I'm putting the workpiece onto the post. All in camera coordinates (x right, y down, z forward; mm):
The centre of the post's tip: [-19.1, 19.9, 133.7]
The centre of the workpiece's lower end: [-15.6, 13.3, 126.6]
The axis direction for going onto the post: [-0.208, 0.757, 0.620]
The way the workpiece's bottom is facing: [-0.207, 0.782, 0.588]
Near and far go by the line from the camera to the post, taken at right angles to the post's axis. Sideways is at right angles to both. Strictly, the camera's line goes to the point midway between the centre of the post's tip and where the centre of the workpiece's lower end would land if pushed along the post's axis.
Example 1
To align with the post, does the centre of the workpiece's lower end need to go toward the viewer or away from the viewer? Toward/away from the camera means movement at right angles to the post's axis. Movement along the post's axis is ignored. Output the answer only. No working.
Away
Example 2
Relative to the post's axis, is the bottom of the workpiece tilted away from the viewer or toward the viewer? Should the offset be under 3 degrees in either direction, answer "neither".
neither
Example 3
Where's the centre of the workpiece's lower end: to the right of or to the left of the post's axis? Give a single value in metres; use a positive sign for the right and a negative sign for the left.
0.0015
